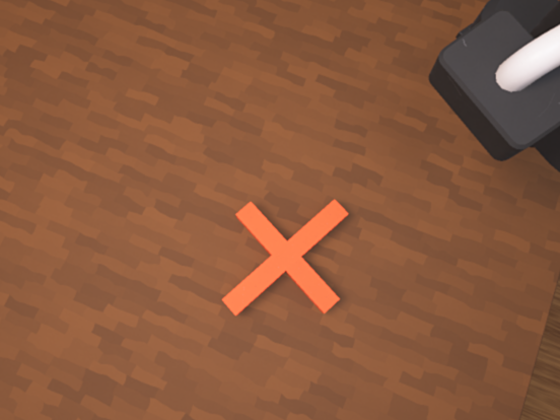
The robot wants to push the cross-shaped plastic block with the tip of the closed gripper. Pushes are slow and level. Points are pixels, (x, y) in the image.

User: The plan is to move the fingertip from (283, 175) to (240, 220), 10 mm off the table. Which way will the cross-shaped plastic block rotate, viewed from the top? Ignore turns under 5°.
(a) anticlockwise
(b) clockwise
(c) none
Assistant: a
